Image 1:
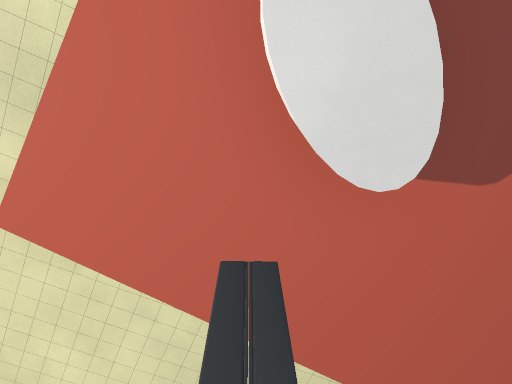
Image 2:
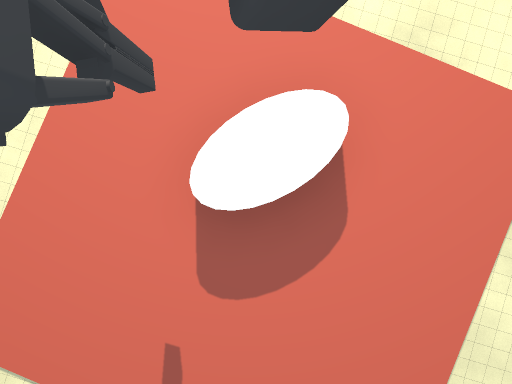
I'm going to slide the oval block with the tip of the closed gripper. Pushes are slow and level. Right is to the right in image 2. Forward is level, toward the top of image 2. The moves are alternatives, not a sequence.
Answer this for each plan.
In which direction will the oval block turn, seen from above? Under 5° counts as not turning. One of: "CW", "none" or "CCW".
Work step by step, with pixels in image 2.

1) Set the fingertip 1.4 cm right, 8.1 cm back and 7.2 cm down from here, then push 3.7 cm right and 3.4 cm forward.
Center of mass: (268, 152)
Path: (191, 225) to (245, 175)
The line of the push goes through the center of mass.
That leaves almost no lever to turn it.
Answer: none

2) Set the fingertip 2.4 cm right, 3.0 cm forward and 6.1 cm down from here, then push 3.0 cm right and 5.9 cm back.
Center of mass: (268, 152)
Path: (204, 59) to (248, 147)
Looking along the push, its line passes 1.1 cm right of the center of mass.
Pushing on the right turns it counterclockwise.
Answer: CCW
